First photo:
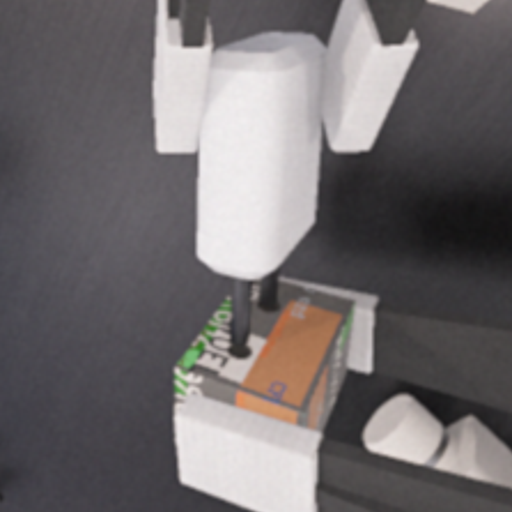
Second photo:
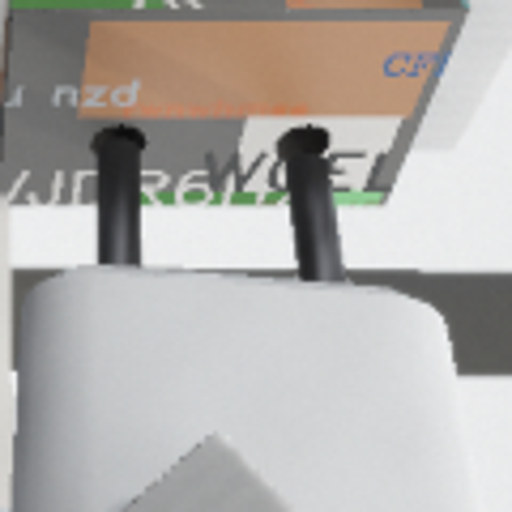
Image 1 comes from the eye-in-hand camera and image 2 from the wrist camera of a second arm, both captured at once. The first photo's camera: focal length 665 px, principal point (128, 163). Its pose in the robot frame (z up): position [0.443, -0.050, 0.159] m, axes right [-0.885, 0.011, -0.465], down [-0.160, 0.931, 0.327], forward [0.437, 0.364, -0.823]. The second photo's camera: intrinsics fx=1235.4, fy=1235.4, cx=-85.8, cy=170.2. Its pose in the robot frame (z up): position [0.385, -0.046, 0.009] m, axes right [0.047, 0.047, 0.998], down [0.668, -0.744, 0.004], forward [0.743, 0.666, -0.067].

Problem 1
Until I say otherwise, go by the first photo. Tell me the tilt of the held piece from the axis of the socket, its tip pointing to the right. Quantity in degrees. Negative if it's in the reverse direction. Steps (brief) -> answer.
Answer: Tip at (254, 321)
50 mm back along its center line: (265, 110)
If it were straight, that would be at (266, 117)
The difference has a component of 1.7 px to the left
At about 4.97 px/mm, that's 1.7 / 4.97 = 0.3 mm
Its tail end leans asin(0.3 / 50) = 0° that way
=> 0
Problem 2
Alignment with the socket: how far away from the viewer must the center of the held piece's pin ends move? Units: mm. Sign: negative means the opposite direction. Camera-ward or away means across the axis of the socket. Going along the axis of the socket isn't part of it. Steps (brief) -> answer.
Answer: The first photo: tip at (254, 321), socket at (255, 327)
The second photo: tip at (211, 156), socket at (210, 144)
Let g be the gap along the axis, d the offset away from the first photo's camera, and s the offset to the right in the first photo
s ≈ -0.2 mm
In the first photo it looks 1.2 mm out along the axis: 0.8 g + 0.61 d = 1.2
In the second photo it looks -0.1 mm across the axis (right is positive): -1.0 d = -0.1
Solving: g = 1.4 mm, d = 0.1 mm
=> -0.1
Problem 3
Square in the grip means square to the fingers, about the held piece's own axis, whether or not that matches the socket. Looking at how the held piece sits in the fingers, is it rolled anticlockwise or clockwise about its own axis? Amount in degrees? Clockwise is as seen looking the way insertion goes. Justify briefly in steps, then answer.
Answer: Across its tip, its midline runs from (245, 319) to (263, 324)
Square in the fingers, that would run from (245, 321) to (263, 321)
So it's rolled about 32° clockwise
=> clockwise, 32 degrees
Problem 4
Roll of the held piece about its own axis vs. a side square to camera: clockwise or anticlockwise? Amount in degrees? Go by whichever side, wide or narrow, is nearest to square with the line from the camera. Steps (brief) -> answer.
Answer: Across its tip, its midline runs from (245, 319) to (263, 324)
Square to the camera, that would run from (245, 320) to (263, 322)
So it's rolled about 19° clockwise
=> clockwise, 19 degrees
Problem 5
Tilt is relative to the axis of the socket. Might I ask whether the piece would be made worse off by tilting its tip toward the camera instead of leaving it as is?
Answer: Yes
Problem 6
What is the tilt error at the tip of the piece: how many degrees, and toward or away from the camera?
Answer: 6° toward the camera
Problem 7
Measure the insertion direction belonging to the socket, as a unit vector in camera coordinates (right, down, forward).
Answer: [0.03, 0.91, 0.41]
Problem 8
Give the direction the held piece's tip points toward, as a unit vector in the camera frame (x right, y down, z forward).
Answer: [0.01, 0.95, 0.31]
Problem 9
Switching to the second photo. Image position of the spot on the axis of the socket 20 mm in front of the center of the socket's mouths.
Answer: (245, 301)
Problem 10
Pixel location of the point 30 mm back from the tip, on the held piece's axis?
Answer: (230, 417)
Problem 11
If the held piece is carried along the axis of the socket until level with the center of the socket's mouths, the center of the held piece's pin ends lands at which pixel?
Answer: (209, 145)
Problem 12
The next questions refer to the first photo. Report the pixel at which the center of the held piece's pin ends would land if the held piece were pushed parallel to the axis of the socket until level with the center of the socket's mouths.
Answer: (254, 326)
